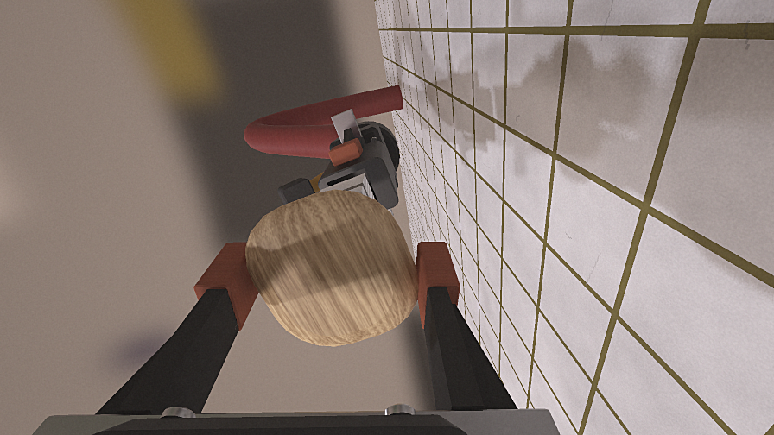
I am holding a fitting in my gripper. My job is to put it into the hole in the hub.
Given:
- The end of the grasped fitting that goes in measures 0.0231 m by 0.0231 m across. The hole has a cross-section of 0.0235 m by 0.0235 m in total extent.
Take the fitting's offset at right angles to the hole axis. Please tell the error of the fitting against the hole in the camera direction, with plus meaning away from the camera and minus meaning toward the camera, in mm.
-5 mm

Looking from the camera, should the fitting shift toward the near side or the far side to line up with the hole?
Far side

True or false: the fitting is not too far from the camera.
True

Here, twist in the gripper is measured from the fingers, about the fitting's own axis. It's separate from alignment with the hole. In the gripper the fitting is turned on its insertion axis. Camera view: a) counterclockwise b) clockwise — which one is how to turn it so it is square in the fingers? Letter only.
b
